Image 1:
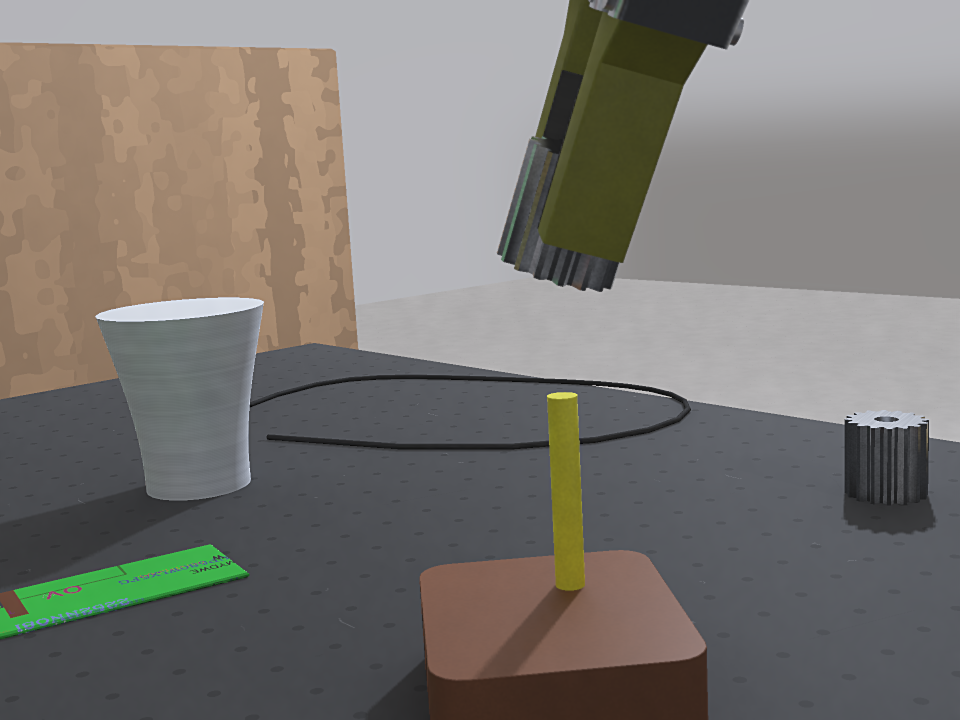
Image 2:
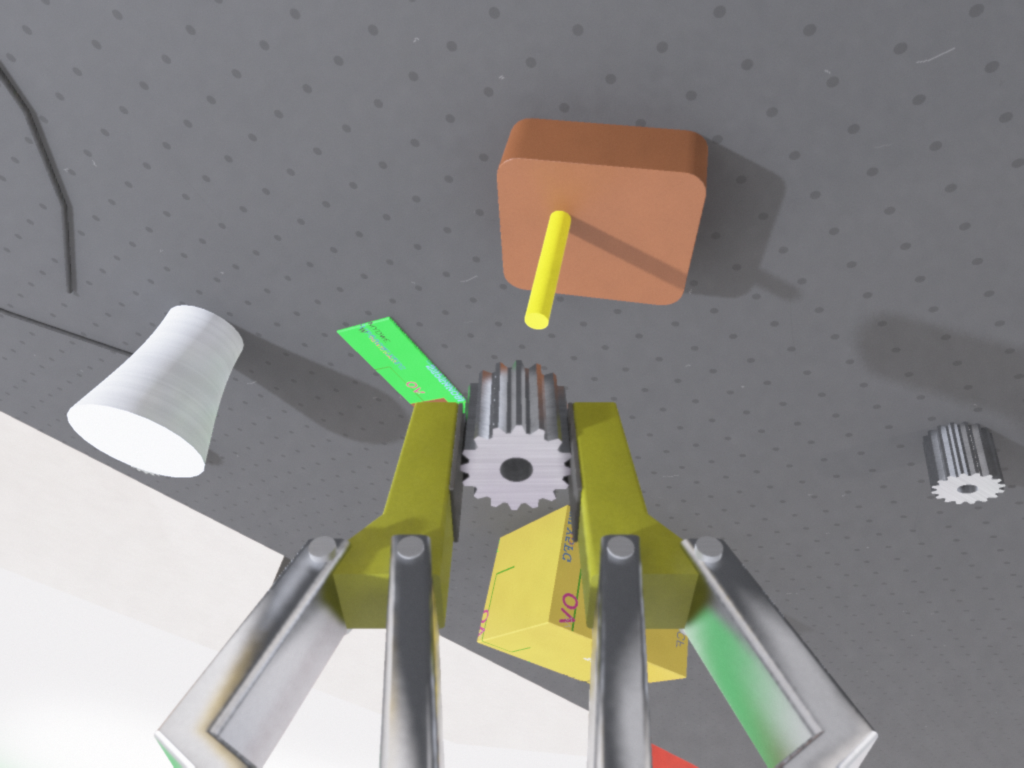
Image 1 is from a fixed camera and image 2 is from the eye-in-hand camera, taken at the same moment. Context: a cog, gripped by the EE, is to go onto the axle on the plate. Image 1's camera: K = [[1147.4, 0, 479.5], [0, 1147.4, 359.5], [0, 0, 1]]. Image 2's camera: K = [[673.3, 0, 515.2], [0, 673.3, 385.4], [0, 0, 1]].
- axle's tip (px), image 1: [562, 395]
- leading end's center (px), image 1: [555, 268]
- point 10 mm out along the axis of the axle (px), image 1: [560, 348]
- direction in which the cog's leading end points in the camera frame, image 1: [-0.26, 0.90, 0.34]
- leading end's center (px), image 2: [516, 401]
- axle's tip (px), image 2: [536, 321]
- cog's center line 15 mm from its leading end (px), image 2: [516, 442]
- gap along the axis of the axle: 27 mm
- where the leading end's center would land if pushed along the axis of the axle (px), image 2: [535, 321]
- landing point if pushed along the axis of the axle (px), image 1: [560, 395]
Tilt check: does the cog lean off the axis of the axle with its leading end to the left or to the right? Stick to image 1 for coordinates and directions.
left
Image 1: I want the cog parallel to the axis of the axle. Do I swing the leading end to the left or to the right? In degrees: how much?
right, 19 degrees
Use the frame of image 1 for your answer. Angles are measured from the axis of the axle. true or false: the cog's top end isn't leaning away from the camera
true
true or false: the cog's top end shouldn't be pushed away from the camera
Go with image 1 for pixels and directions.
false
